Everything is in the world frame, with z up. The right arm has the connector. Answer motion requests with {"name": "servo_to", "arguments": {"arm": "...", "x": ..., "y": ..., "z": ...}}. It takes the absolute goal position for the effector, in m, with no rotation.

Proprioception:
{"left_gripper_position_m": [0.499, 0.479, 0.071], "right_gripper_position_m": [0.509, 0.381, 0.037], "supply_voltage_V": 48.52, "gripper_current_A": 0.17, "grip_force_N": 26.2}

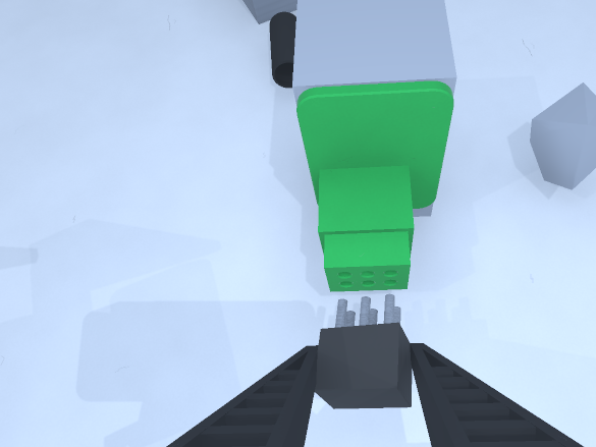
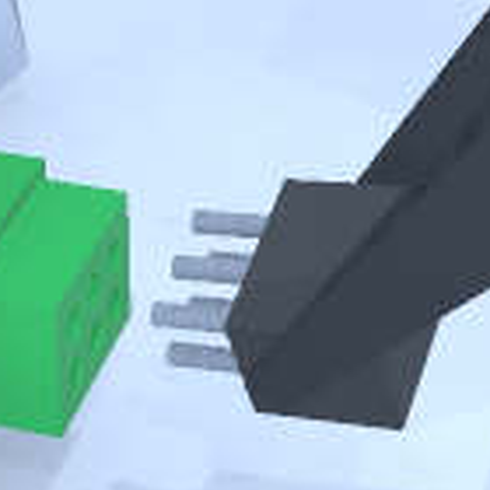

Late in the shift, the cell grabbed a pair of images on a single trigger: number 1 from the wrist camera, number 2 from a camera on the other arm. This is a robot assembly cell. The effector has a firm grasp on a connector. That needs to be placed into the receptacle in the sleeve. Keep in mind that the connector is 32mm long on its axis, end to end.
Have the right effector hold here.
{"name": "servo_to", "arguments": {"arm": "right", "x": 0.509, "y": 0.381, "z": 0.037}}
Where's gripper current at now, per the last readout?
0.17 A
